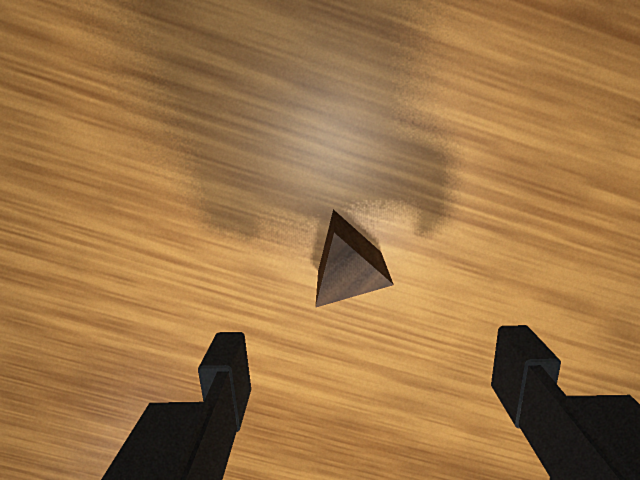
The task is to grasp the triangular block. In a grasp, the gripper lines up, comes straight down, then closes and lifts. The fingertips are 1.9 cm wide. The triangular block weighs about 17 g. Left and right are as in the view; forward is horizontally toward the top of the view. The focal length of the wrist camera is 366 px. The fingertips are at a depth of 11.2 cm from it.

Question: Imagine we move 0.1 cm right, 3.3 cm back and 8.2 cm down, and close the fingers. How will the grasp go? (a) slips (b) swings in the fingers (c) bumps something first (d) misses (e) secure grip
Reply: d

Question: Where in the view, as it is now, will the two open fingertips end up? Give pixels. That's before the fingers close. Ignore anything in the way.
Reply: (285, 318) and (422, 314)

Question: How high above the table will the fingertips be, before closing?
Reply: 2.1 cm
